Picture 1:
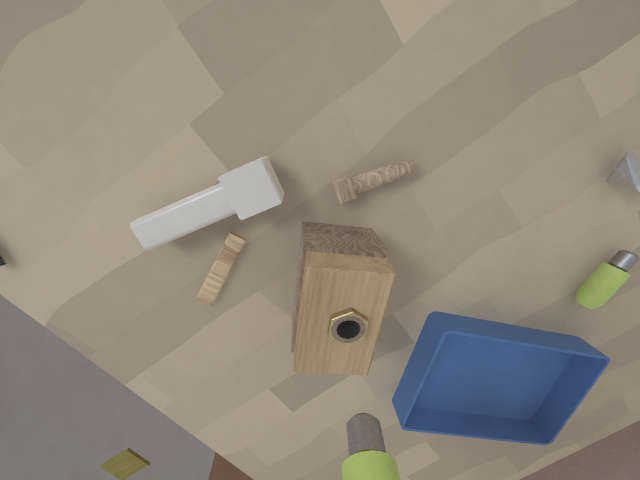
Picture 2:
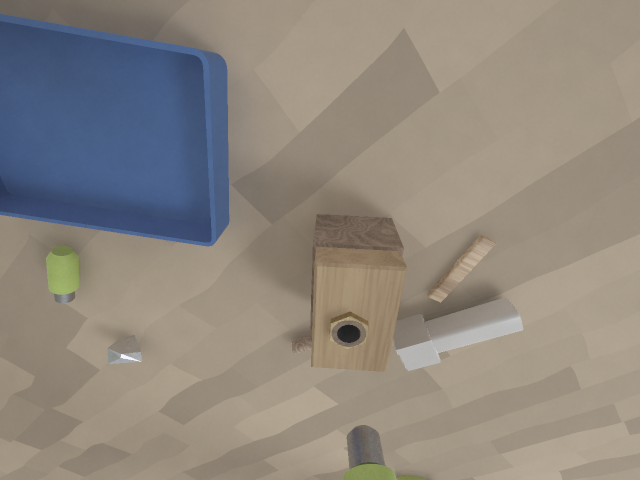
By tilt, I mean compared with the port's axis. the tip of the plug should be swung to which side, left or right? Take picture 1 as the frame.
left

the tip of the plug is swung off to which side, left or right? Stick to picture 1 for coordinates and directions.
right

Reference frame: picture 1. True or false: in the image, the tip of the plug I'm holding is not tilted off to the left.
True

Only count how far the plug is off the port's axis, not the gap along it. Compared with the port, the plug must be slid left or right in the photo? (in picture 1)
Right

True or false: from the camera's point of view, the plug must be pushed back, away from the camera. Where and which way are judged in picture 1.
True
